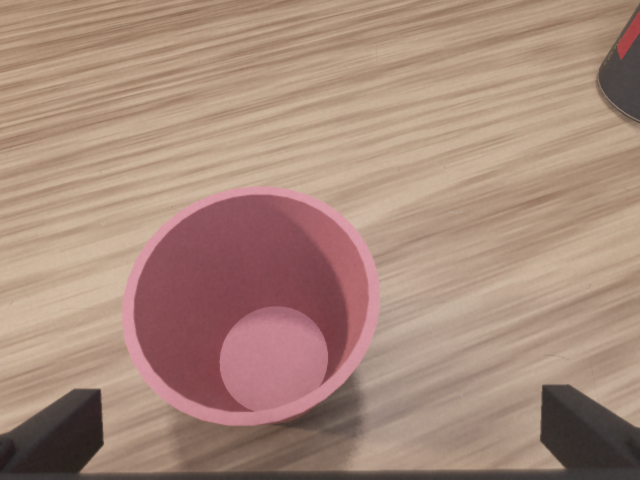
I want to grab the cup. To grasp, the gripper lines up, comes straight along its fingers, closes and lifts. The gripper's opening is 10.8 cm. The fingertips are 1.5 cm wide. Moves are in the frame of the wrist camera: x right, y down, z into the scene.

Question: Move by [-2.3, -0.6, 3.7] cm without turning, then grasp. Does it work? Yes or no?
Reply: Yes

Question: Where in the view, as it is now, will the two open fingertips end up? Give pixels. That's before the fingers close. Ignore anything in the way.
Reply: [84, 355] and [415, 352]

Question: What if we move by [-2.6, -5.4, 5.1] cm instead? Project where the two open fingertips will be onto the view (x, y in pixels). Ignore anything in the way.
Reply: [96, 211] and [399, 208]

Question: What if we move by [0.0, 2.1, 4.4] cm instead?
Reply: [163, 429] and [479, 427]

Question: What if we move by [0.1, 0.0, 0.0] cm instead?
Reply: [108, 417] and [546, 413]
